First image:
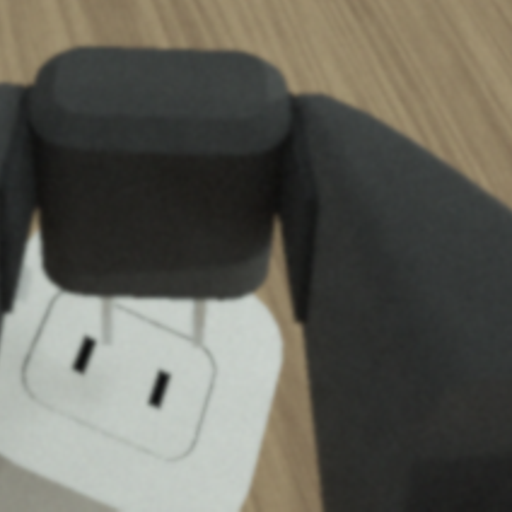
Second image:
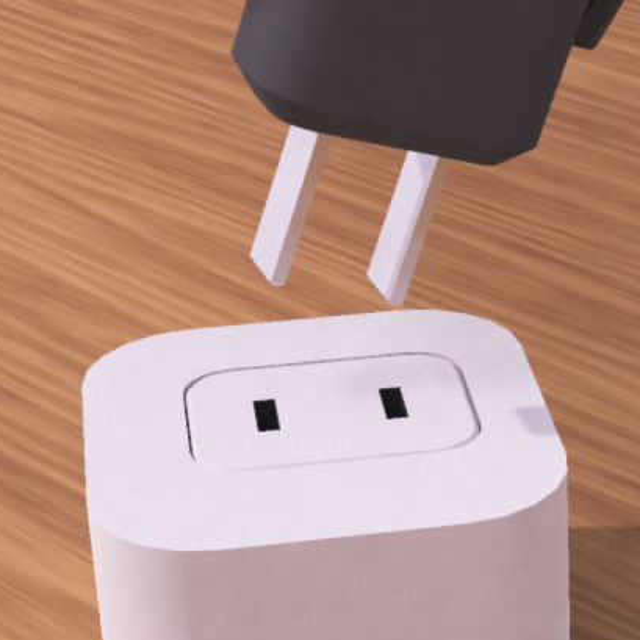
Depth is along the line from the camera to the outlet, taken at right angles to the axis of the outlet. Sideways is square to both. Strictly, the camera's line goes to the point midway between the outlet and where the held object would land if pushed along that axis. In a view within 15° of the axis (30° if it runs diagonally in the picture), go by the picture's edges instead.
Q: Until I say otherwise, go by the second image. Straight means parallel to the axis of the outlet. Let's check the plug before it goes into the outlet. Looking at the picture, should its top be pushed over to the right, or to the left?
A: Left
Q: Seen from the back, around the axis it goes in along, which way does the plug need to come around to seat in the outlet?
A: Clockwise
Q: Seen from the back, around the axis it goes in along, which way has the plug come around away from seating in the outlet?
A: Counterclockwise
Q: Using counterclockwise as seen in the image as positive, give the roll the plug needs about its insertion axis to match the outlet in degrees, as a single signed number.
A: -14
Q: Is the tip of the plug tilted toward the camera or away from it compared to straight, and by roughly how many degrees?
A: Toward the camera, 3°
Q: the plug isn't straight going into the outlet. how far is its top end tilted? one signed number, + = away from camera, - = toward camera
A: +3°
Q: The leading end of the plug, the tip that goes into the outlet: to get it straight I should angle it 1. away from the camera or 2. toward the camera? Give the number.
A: 1
